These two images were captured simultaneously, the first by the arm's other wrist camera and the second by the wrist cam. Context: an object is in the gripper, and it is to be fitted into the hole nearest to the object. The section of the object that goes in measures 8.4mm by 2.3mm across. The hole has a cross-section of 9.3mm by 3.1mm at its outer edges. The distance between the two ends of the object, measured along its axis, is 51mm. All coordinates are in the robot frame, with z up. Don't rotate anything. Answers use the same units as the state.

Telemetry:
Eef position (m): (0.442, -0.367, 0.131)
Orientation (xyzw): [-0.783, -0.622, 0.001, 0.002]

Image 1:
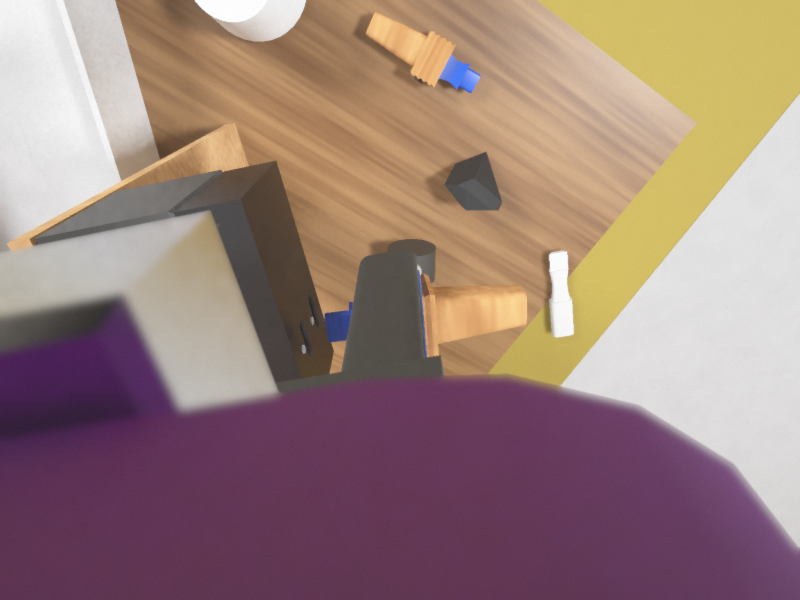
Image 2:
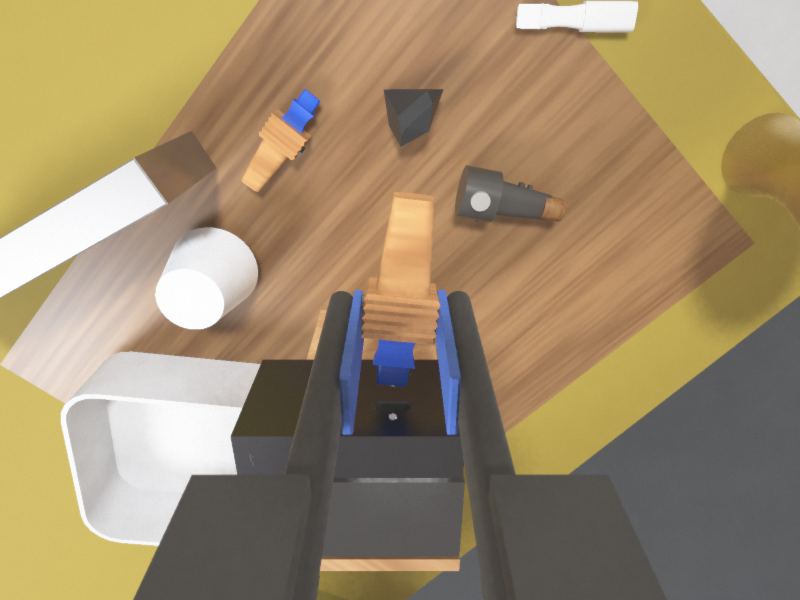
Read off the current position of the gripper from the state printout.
(0.442, -0.367, 0.131)
